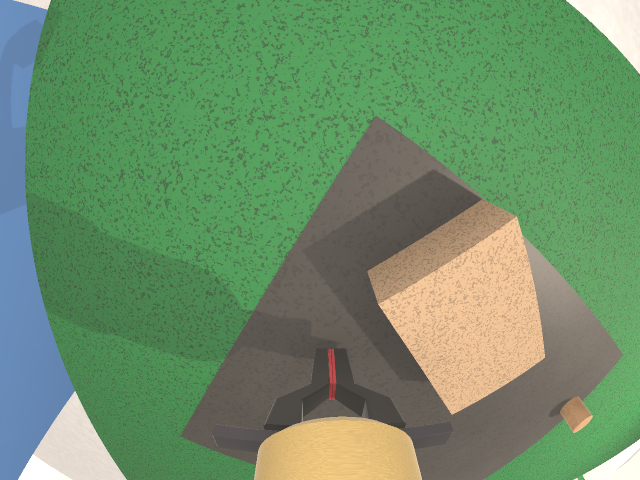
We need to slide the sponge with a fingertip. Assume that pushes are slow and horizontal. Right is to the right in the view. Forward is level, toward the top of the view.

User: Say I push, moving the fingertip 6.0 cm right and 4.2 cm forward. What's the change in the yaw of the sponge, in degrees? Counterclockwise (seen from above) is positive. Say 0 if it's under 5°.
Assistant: -31
